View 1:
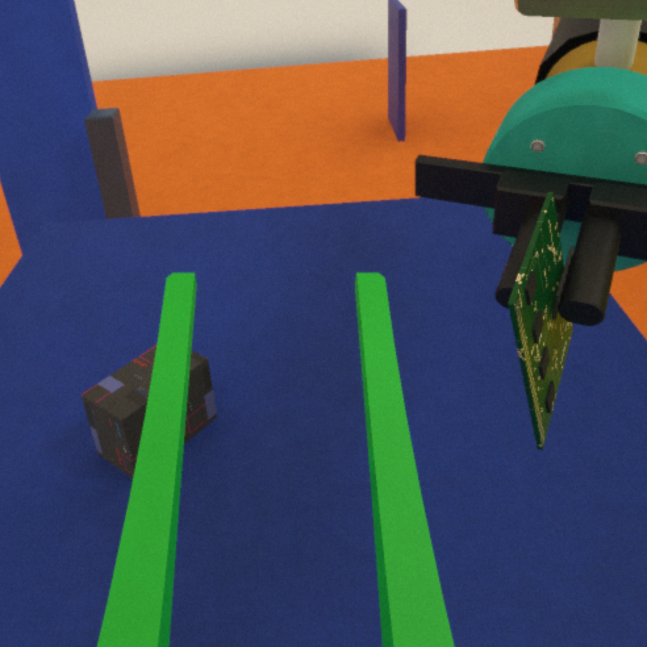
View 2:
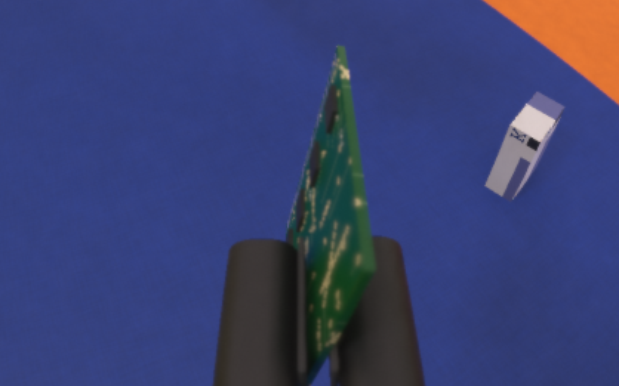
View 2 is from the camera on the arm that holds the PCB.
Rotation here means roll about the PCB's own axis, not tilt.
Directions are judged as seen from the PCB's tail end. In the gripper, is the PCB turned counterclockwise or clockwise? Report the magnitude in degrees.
clockwise, 13.4°

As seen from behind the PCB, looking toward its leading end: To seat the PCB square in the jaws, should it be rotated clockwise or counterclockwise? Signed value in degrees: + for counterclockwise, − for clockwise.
+13.4

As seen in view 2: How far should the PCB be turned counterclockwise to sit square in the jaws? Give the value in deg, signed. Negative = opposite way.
+13.4
